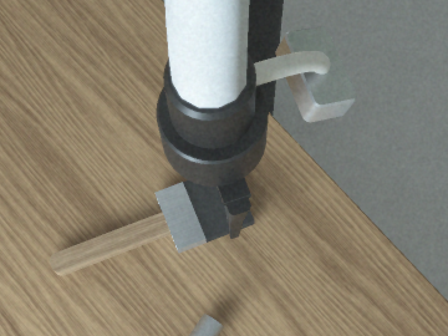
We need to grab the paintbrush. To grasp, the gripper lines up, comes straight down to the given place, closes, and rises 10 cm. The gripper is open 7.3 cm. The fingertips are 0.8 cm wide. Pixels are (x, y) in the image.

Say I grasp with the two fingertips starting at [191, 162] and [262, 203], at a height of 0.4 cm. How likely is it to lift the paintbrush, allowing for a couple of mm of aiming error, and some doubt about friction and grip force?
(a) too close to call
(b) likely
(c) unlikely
c
